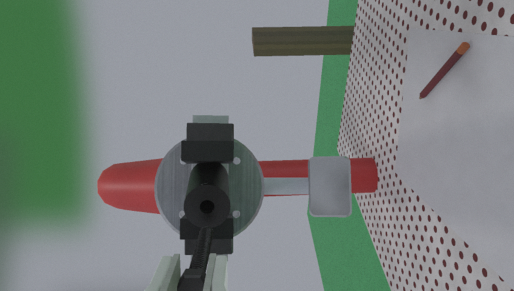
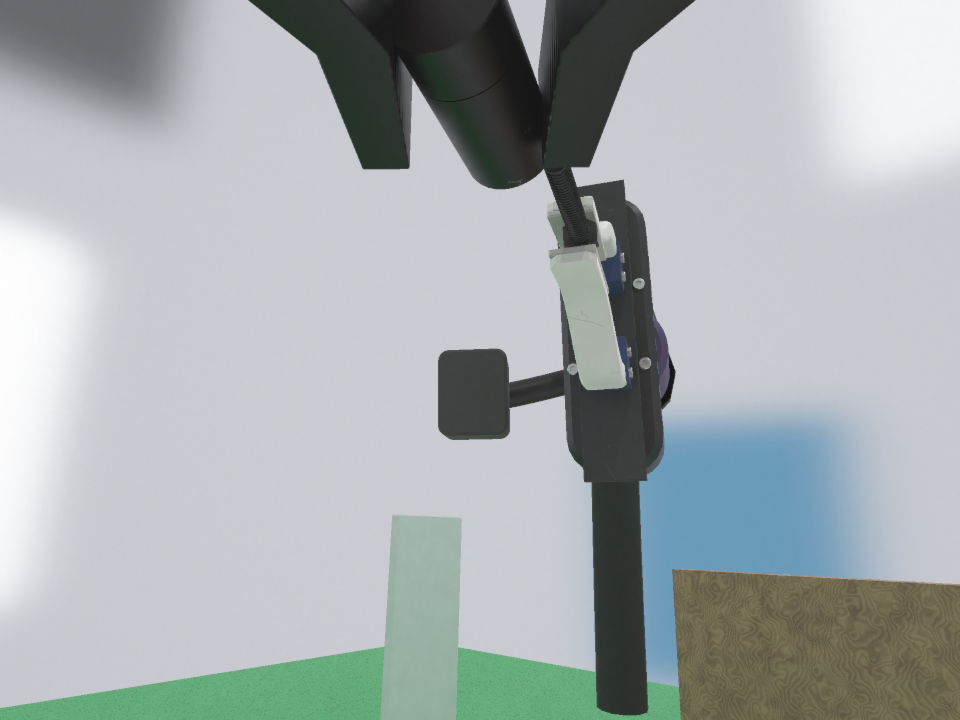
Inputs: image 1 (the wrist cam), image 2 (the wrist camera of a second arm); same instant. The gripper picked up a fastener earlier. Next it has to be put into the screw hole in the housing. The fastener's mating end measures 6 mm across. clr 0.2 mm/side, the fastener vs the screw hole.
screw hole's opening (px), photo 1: (207, 206)
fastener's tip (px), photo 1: (206, 232)
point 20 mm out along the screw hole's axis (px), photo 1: (205, 227)
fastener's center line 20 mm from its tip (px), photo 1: (201, 255)
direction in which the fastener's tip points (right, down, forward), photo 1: [-0.02, -0.20, 0.98]
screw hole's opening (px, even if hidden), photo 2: (510, 148)
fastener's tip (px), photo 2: (555, 161)
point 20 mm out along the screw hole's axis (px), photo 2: (533, 198)
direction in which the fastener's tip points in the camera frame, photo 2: [-0.29, -0.24, -0.93]
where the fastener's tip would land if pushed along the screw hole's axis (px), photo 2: (547, 139)
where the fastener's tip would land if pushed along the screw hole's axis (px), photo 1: (207, 224)

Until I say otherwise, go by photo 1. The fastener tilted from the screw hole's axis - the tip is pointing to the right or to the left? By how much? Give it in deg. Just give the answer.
4° right

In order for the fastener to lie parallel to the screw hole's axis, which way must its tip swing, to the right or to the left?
left

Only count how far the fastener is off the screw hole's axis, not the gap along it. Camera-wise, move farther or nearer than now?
Nearer

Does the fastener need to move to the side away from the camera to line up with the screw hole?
No

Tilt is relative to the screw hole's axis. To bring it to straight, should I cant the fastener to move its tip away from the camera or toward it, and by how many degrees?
Tip toward the camera, 2°

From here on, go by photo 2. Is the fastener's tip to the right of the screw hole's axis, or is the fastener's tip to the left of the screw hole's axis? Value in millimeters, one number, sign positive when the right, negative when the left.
7.8

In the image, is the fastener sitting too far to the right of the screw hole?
Yes
